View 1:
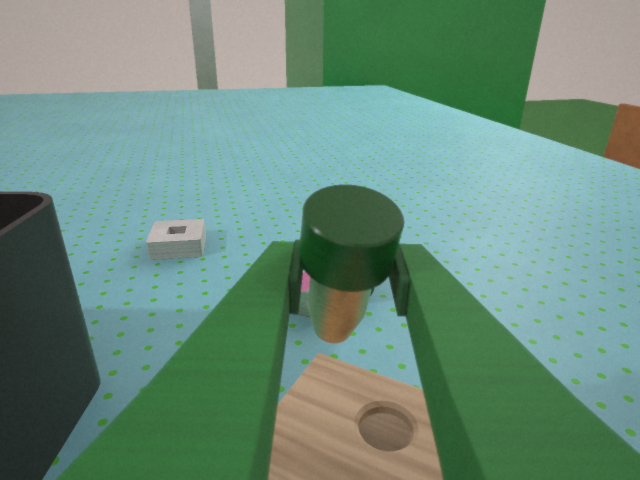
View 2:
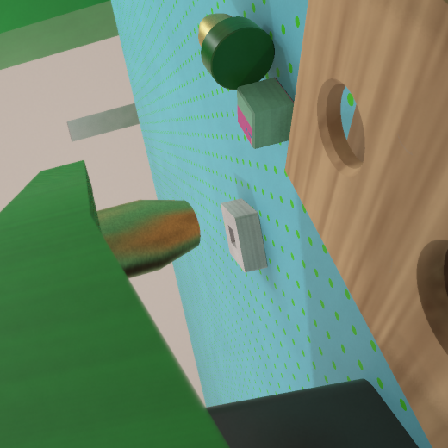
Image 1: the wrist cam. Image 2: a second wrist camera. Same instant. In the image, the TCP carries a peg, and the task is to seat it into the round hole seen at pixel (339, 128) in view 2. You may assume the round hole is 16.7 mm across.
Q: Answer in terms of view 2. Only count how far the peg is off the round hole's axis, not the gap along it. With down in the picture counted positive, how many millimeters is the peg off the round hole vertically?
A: 12 mm
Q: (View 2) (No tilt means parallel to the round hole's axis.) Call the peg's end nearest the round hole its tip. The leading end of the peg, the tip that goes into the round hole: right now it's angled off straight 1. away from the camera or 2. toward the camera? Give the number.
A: 1
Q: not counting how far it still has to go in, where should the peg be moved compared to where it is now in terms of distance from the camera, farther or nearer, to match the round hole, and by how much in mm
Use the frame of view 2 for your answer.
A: nearer, 14 mm
